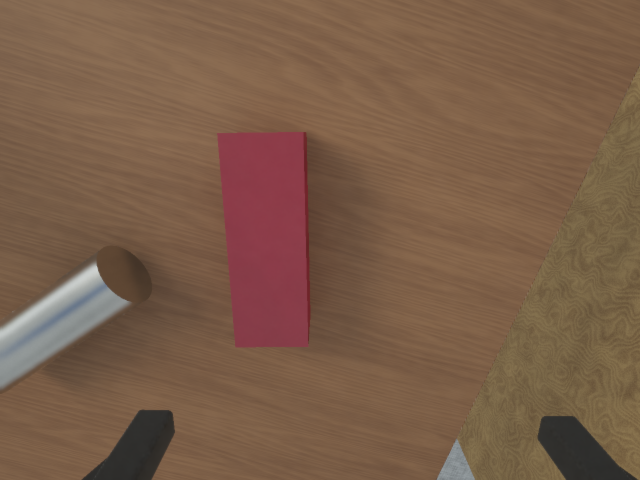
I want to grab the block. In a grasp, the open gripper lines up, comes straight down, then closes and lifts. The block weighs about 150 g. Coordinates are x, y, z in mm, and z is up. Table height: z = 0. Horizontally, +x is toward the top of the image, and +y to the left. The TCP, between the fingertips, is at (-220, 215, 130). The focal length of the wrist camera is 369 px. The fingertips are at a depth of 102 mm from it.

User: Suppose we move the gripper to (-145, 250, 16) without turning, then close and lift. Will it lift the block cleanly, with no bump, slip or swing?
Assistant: Yes

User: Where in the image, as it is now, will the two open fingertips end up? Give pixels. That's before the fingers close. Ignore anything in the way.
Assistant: (176, 138) and (370, 140)

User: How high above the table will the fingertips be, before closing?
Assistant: 16 mm

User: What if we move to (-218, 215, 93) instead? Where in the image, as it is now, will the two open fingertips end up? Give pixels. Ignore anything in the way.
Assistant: (212, 344) and (483, 348)

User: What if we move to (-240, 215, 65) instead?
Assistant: (234, 351) and (451, 354)
